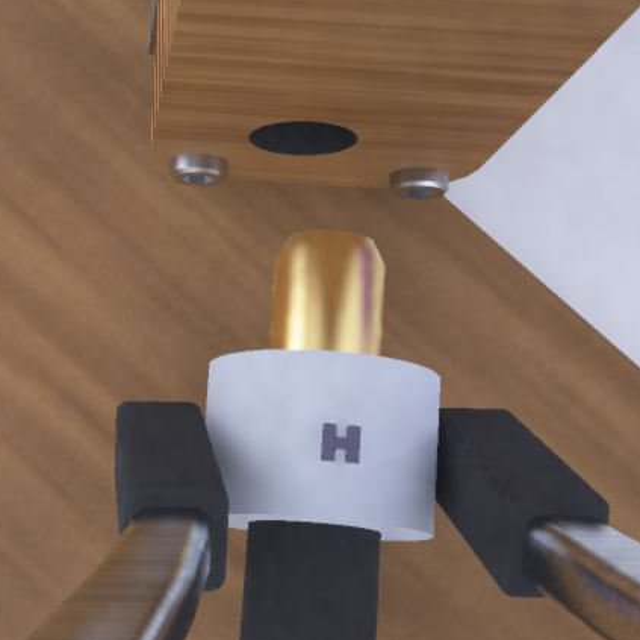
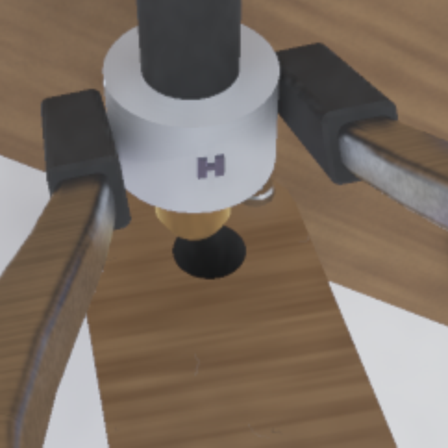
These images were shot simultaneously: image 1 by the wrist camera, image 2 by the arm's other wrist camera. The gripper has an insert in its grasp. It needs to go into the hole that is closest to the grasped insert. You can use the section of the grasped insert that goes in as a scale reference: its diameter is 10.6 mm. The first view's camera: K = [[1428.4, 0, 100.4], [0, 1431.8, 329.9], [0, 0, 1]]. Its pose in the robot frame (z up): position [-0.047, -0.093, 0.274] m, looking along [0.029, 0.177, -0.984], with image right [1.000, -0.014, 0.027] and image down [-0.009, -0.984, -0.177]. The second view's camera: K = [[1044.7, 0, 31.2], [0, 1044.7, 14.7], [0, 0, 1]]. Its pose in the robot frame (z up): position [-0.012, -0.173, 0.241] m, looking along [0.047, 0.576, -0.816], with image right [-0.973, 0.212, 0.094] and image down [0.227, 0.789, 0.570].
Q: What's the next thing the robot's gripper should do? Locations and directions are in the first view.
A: Shift the insert 3.1 mm to the left and 2.8 mm further from the camera. Then slide it straight in.
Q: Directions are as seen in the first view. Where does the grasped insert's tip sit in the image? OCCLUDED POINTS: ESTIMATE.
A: (331, 241)
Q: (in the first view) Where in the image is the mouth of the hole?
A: (302, 138)
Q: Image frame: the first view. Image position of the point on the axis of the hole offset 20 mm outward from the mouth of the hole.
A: (296, 333)
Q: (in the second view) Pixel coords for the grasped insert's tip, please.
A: (192, 217)
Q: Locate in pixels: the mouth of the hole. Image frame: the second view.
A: (209, 250)
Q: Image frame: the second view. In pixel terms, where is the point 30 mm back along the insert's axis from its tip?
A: (189, 53)
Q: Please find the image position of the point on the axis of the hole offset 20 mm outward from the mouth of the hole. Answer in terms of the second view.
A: (202, 153)
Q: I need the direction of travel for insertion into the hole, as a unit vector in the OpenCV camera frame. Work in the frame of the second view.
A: [0.14, 0.80, 0.58]
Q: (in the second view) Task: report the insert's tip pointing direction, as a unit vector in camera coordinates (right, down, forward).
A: [0.11, 0.79, 0.60]
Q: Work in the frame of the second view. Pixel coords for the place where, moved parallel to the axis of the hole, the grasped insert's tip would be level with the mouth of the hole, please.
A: (197, 270)
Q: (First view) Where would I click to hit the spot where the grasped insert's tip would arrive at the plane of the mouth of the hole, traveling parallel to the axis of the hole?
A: (334, 130)
